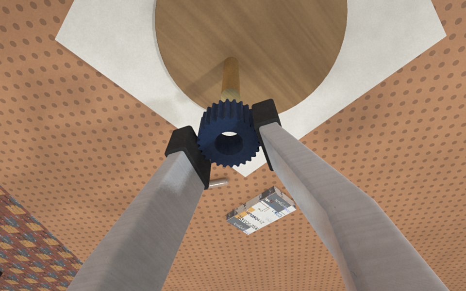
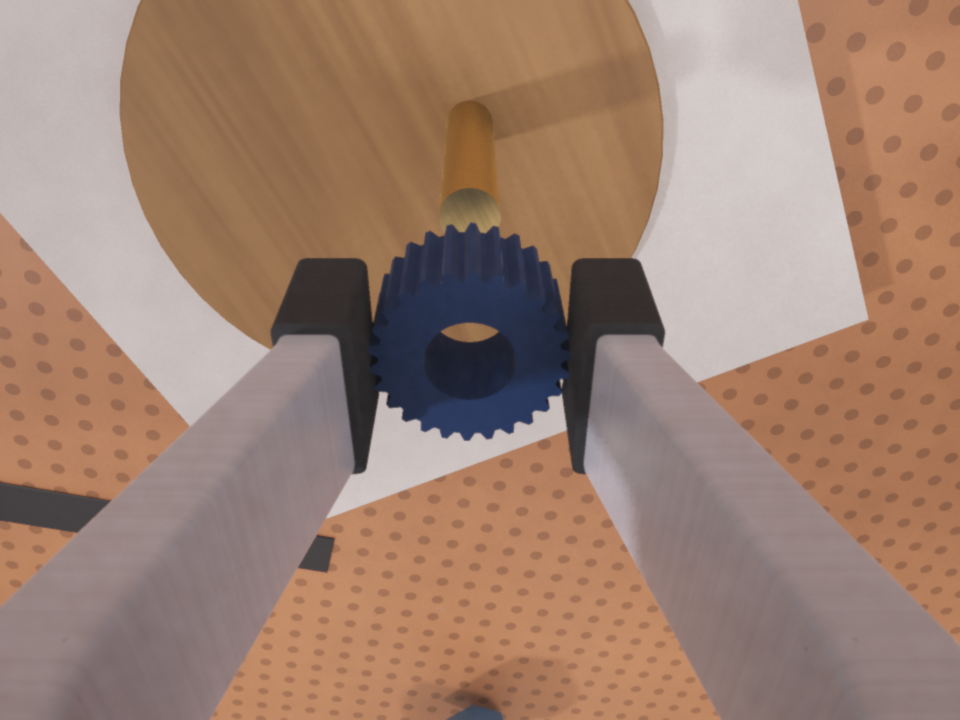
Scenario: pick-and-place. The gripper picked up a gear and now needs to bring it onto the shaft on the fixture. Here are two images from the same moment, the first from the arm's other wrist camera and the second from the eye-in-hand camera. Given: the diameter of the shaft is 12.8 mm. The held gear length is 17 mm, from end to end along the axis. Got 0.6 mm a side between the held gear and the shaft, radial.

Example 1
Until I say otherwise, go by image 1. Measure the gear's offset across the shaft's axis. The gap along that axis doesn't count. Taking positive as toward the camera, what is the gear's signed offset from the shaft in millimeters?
+1.1 mm

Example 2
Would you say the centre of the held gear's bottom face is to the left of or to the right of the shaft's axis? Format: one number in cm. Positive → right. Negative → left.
-0.04
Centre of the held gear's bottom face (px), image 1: x=229, y=125
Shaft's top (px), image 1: x=230, y=97
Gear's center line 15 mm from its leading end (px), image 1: x=229, y=141
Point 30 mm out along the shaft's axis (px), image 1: x=230, y=121
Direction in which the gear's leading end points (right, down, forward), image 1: [0.00, -0.61, 0.79]
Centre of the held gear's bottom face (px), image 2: x=469, y=307
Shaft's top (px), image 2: x=469, y=217
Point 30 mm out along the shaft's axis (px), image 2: x=470, y=287
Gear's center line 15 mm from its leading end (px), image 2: x=469, y=356
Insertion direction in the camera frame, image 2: [-0.01, -0.56, 0.83]
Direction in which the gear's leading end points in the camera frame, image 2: [-0.01, -0.56, 0.83]
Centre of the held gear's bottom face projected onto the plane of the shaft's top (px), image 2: x=469, y=222
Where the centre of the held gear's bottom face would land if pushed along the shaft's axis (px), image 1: x=230, y=95
